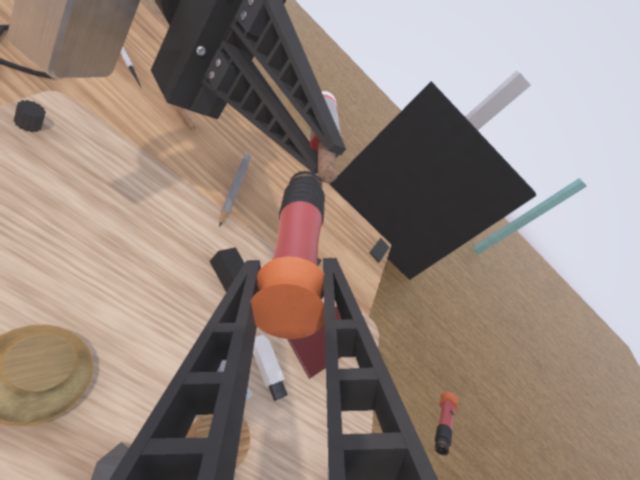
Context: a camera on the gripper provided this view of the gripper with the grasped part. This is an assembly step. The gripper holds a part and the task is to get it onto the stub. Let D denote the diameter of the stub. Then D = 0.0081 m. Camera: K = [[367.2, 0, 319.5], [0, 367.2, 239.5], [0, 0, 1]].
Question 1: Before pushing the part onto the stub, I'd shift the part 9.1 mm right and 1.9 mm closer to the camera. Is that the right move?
Not yet. Swing the part's rear end 2° right, pivoting on its leading end. Then make that move, and push it straight on.
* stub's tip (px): (327, 175)
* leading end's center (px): (305, 186)
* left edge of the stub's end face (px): (321, 175)
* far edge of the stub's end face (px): (327, 181)
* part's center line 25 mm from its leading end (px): (301, 218)
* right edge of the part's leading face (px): (322, 186)
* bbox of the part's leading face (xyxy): [289, 170, 322, 200]
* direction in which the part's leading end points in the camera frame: [0.03, -0.58, 0.82]
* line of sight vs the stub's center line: 26°
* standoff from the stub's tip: 5.5 mm
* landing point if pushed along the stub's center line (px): (306, 179)
